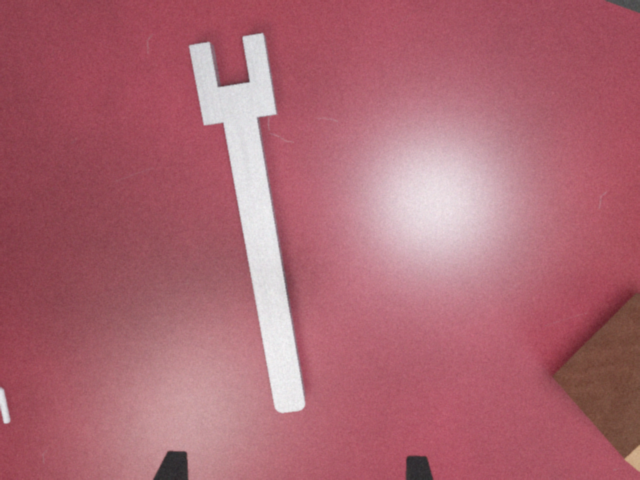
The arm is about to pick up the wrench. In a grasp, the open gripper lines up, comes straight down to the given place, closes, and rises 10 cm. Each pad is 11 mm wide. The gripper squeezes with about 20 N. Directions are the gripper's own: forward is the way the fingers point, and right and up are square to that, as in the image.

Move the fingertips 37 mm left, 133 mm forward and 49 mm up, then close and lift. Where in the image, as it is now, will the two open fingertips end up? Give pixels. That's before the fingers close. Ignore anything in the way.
(182, 220) and (302, 221)

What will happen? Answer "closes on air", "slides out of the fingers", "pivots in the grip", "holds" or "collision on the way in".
holds
